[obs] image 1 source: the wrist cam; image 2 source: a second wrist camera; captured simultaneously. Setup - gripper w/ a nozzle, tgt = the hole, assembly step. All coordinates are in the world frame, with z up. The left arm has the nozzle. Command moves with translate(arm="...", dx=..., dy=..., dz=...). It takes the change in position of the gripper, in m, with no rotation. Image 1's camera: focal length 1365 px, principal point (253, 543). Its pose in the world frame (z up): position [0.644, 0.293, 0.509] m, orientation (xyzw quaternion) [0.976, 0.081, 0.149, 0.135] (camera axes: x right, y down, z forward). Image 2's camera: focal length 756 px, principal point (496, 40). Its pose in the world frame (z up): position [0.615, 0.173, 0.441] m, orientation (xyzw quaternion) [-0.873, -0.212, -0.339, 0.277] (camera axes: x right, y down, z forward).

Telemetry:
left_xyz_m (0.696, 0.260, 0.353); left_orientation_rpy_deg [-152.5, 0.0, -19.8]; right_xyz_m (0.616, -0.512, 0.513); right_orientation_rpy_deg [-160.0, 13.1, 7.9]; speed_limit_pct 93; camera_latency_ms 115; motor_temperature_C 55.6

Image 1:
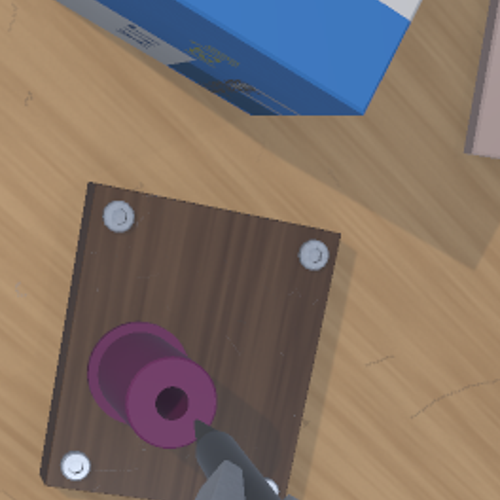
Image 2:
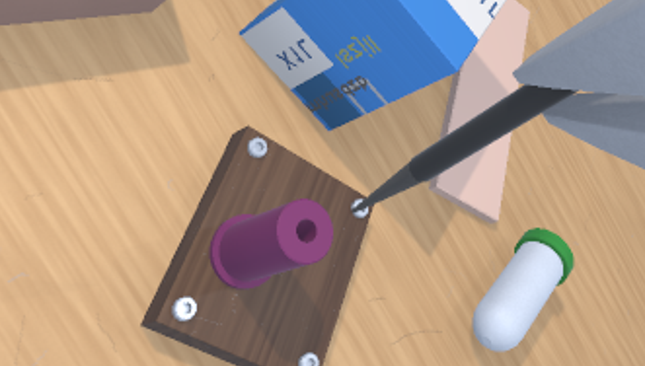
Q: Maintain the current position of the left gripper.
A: translate(arm="left", dx=0.000, dy=0.000, dz=0.000)
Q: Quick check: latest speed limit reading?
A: 93%
